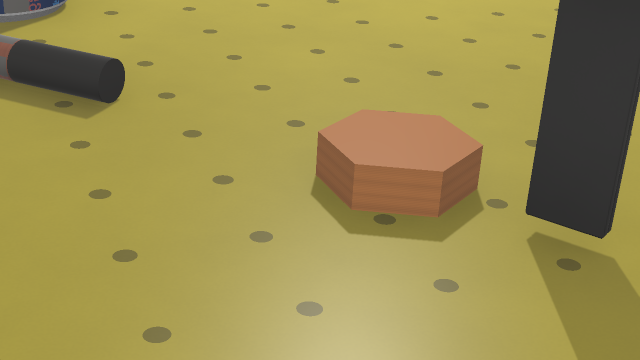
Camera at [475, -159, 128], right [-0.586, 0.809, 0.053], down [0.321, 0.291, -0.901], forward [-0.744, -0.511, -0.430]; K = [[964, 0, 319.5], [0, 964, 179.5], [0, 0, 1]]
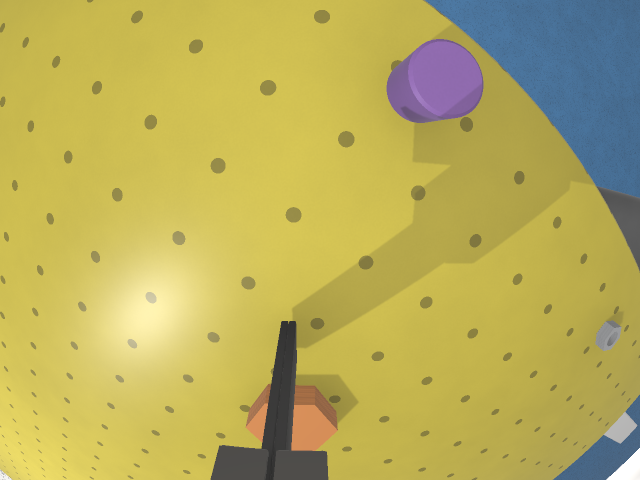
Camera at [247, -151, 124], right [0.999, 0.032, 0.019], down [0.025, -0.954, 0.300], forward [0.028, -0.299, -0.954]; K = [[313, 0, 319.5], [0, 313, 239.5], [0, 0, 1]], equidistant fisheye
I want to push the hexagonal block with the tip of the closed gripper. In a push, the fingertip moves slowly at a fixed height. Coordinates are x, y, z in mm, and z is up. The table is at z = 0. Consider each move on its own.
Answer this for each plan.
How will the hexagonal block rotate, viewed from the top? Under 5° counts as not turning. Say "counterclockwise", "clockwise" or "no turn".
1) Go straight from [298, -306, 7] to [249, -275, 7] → counterclockwise
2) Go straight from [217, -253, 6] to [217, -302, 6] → counterclockwise
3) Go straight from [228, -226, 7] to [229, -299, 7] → counterclockwise
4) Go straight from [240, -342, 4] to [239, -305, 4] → no turn
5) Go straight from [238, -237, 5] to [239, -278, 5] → no turn
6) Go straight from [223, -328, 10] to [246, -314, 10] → counterclockwise
